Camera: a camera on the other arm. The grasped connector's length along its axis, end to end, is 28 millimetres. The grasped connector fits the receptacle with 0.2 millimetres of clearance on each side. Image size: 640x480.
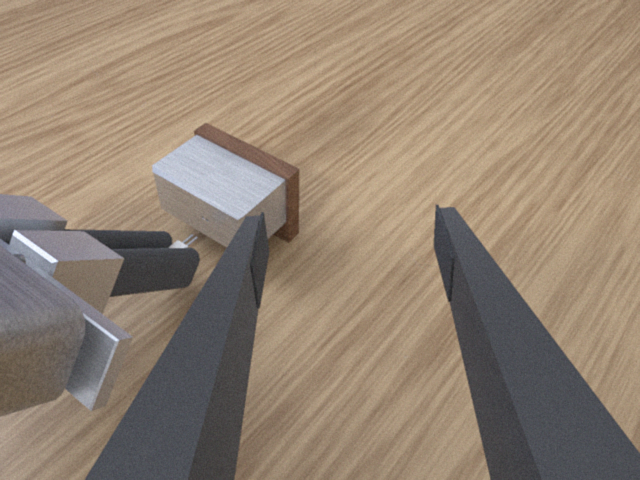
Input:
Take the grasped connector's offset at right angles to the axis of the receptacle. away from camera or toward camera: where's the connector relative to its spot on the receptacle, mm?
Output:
away from camera, 5 mm
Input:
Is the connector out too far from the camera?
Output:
Yes
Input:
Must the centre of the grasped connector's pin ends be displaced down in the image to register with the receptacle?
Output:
no
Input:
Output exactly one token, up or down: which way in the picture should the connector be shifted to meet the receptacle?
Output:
up
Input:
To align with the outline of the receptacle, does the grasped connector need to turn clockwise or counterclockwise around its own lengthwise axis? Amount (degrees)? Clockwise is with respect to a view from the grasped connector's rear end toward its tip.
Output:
Unclear from this view: probably between 54° clockwise and 9° counterclockwise. I'd look again from closer, or from another side.
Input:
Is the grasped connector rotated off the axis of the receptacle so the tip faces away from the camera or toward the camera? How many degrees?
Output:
Hard to tell from this view: somewhere between 13° toward and 15° away. I'd look again from closer, or from another side.
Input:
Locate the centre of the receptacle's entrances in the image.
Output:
[205, 218]
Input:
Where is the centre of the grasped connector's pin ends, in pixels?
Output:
[194, 236]
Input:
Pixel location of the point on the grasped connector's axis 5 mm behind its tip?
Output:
[187, 242]
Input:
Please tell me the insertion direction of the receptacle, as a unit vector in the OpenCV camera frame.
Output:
[0.57, -0.59, 0.57]
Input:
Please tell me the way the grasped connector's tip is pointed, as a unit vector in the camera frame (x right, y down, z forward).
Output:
[0.57, -0.58, 0.58]
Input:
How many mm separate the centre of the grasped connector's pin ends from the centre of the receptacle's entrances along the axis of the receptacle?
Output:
7 mm
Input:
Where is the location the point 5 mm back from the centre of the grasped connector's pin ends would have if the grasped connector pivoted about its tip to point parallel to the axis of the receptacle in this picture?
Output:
[187, 242]
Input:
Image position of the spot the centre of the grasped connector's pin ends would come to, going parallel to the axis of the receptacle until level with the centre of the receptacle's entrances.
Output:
[205, 227]
